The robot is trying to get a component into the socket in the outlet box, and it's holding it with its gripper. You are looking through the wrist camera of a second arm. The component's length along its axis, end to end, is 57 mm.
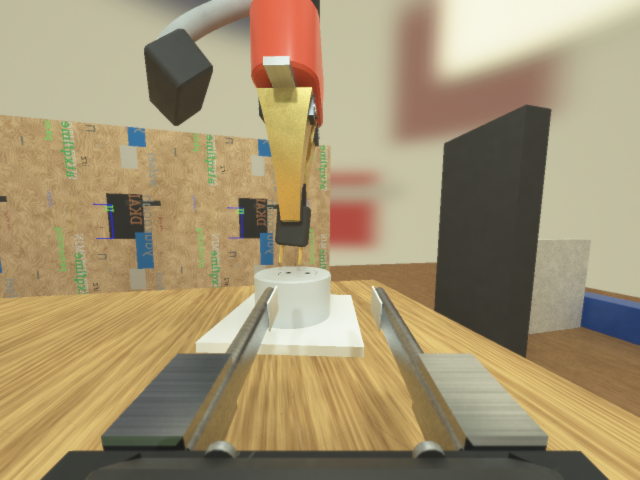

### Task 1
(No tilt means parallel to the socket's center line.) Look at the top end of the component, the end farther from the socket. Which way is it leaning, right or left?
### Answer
Right

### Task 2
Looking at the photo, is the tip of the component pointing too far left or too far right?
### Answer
It's pointing too far left.

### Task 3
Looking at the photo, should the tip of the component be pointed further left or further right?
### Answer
It should be pointed further right.

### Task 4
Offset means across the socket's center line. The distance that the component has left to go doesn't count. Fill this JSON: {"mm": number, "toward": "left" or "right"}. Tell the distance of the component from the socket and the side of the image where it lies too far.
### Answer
{"mm": 7.6, "toward": "left"}
